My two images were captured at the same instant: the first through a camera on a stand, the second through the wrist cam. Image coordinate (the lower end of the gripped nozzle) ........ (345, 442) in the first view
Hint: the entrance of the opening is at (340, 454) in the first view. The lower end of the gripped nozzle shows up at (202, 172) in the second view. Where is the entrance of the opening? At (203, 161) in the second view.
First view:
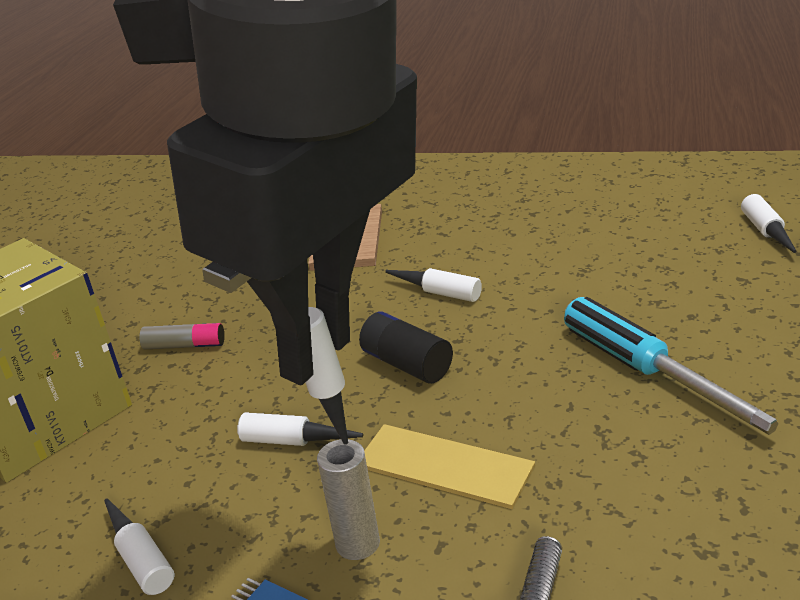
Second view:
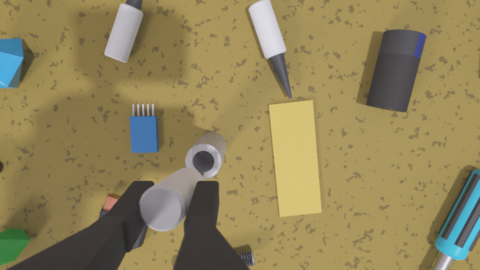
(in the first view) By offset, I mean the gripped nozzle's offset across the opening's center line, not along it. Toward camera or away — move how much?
2.6 mm away from the camera.

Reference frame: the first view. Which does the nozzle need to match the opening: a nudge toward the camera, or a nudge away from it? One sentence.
It needs a nudge away from the camera.

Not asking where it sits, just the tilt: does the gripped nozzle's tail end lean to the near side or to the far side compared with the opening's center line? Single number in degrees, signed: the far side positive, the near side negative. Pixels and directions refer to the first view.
-0.6

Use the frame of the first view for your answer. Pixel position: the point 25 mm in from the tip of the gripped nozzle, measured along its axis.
(331, 398)

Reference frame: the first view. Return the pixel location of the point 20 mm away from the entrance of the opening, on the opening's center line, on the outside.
(333, 418)

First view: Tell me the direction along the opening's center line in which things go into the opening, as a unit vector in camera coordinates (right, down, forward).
[0.11, 0.84, 0.54]

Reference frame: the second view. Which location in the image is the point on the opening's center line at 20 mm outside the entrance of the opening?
(198, 170)

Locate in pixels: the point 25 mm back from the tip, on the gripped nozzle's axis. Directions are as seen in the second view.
(191, 181)

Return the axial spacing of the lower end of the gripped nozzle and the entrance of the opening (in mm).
8.1

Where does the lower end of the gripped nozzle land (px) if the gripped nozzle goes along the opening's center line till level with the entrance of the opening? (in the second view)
(204, 168)

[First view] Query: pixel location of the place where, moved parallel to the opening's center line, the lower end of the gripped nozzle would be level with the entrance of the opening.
(348, 457)

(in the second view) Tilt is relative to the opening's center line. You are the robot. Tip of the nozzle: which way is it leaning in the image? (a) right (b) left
a

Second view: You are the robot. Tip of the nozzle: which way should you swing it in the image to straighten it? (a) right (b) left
b

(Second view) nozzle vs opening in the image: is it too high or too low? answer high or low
low

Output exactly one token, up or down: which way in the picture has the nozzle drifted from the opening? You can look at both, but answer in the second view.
down

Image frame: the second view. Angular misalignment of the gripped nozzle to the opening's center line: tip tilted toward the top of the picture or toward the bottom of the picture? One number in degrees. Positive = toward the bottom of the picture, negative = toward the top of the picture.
4.0
